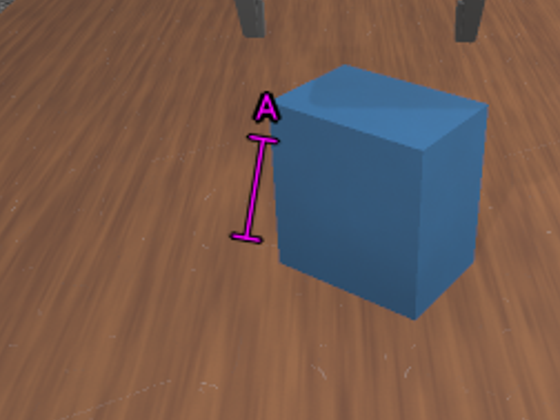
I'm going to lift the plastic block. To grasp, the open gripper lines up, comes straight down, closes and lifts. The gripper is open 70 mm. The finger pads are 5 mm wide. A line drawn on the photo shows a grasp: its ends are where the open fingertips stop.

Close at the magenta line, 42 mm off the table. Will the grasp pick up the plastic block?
No.
